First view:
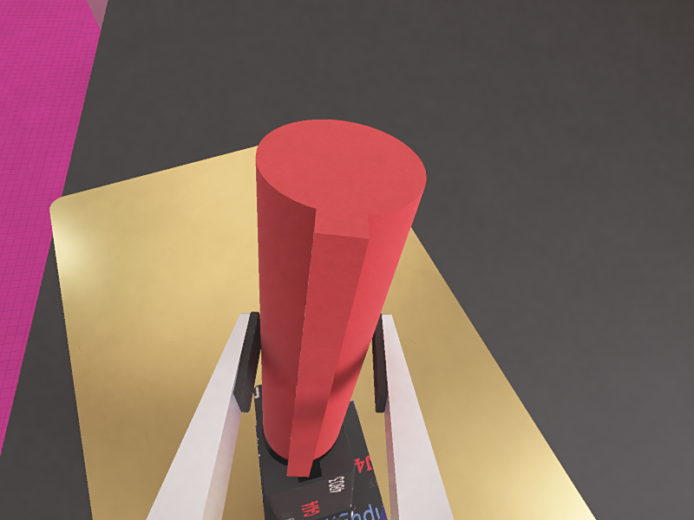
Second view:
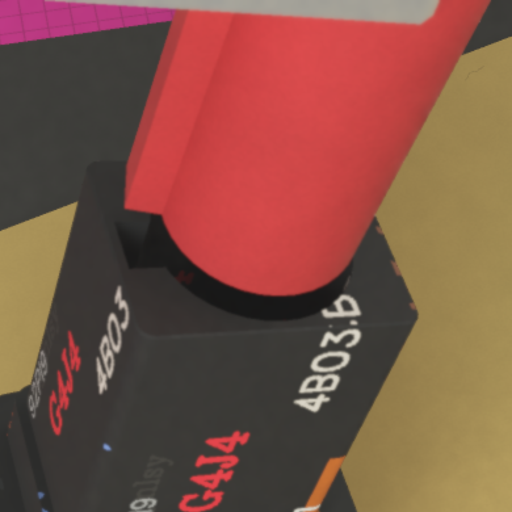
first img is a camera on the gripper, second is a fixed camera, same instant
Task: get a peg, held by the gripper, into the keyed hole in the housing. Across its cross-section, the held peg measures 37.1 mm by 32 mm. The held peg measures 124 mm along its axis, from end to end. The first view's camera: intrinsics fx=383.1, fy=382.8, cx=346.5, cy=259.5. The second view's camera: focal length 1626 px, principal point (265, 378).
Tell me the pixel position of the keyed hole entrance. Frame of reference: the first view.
(300, 425)
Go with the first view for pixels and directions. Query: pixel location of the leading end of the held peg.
(302, 420)
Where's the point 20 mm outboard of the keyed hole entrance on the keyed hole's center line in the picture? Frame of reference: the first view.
(297, 405)
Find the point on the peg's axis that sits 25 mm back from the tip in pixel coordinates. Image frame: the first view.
(306, 393)
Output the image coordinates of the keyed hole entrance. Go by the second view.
(252, 240)
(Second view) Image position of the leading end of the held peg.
(260, 208)
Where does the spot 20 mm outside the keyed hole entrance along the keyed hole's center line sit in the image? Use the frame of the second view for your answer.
(287, 149)
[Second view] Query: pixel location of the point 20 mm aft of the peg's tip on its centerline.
(297, 126)
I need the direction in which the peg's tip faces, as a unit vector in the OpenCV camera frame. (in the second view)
[-0.26, 0.51, 0.82]
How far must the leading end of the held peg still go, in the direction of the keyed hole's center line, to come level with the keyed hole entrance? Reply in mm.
8.4 mm
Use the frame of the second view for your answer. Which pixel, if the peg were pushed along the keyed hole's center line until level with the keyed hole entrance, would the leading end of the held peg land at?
(246, 245)
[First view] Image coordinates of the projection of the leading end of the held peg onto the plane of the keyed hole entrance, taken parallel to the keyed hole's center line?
(303, 427)
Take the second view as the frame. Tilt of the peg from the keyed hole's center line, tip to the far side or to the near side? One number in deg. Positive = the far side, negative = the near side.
7
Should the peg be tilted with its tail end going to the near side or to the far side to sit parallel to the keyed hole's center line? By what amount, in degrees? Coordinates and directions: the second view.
7 degrees to the far side
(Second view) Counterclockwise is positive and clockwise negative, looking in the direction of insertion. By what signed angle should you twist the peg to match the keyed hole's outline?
+15°
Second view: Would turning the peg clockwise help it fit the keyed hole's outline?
No.
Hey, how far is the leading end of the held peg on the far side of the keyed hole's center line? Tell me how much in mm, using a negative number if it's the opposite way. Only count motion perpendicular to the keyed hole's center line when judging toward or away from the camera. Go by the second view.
-1.6
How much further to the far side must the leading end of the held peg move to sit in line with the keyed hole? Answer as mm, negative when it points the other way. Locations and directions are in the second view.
1.6
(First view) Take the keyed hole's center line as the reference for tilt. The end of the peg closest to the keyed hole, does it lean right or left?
It leans left.
